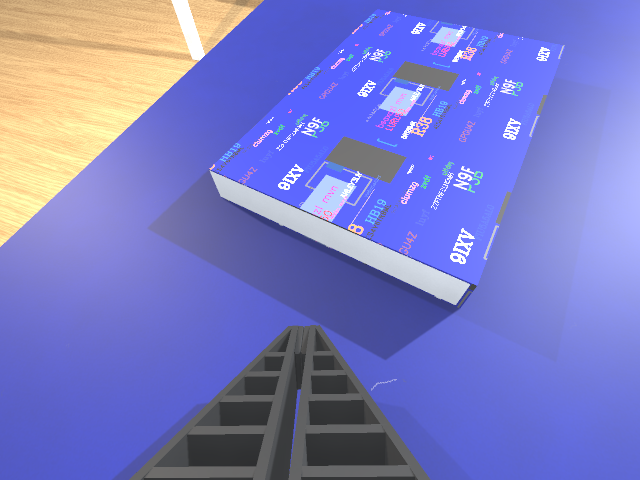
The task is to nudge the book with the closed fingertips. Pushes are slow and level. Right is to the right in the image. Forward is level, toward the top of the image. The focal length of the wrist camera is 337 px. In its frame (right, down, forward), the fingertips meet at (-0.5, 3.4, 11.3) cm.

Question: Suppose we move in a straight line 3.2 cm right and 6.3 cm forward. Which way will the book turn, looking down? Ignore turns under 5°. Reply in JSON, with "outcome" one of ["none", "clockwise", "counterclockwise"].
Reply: {"outcome": "none"}
